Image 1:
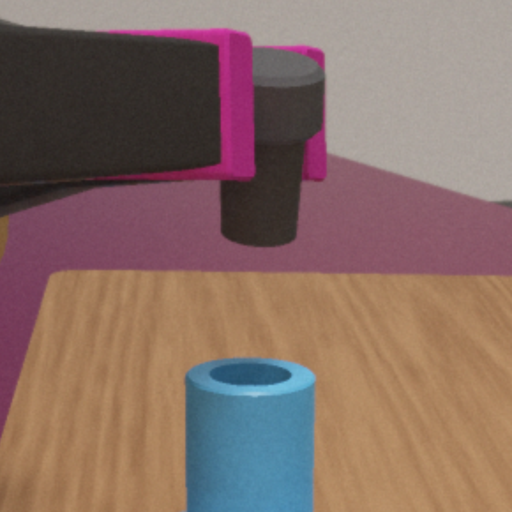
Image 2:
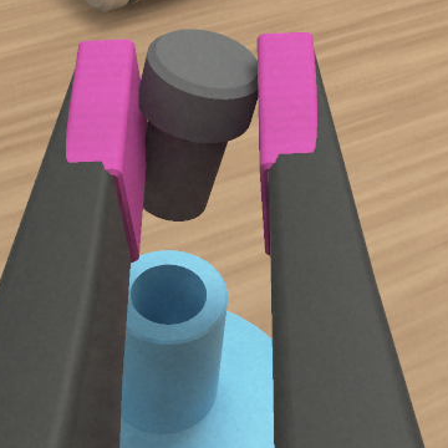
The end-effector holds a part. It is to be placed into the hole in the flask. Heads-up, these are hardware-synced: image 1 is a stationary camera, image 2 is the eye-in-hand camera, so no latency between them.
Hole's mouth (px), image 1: (250, 374)
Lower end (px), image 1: (258, 232)
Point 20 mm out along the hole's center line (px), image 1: (251, 237)
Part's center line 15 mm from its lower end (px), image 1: (262, 129)
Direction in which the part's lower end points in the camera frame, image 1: [-0.13, 0.87, 0.48]
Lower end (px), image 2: (171, 196)
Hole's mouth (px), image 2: (168, 293)
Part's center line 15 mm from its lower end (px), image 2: (192, 114)
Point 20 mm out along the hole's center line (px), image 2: (174, 204)
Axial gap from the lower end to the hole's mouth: 20.7 mm
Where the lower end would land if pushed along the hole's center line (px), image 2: (165, 289)
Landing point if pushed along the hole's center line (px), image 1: (257, 374)
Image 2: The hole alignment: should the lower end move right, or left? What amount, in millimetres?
0.5 mm right
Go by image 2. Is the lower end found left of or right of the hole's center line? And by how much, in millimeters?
0.5 mm left
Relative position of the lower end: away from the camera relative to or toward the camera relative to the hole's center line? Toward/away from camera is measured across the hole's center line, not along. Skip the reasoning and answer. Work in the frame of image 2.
Away
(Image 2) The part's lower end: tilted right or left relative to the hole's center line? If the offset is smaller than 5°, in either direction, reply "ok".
Left
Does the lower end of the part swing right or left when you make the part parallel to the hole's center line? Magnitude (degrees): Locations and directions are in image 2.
9° right
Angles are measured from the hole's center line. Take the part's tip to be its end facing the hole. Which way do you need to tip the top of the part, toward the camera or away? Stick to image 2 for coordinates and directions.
toward
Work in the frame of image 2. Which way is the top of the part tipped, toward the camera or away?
away
